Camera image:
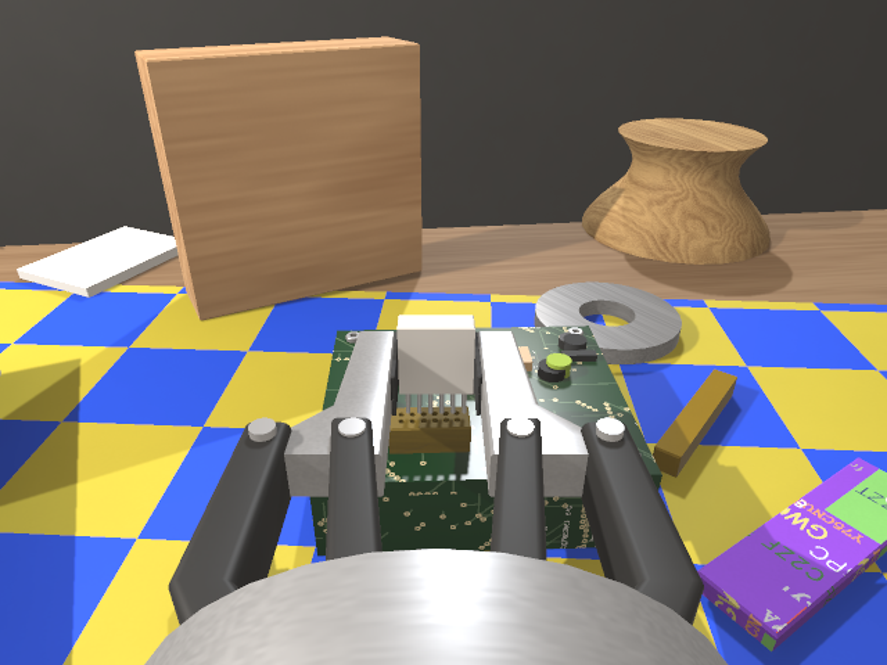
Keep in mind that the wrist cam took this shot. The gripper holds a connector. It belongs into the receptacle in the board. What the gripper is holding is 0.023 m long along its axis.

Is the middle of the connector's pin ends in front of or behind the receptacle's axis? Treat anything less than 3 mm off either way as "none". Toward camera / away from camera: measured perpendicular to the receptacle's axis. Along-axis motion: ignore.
none
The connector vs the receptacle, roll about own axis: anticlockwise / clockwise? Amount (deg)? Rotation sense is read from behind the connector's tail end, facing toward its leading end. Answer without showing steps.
clockwise, 2°
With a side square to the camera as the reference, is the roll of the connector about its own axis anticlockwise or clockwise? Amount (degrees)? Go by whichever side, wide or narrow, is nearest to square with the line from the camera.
0°
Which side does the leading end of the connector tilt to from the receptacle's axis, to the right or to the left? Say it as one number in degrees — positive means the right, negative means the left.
0
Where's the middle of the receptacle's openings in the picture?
(429, 417)
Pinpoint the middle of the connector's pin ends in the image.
(436, 408)
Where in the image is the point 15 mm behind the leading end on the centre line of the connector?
(436, 353)
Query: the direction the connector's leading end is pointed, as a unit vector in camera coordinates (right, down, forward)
[0.00, 0.86, 0.50]
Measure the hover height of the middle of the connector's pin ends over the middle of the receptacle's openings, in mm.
2.3 mm
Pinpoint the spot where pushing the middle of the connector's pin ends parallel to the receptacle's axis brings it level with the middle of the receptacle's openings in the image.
(436, 416)
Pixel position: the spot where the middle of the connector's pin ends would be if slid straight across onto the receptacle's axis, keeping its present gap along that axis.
(429, 409)
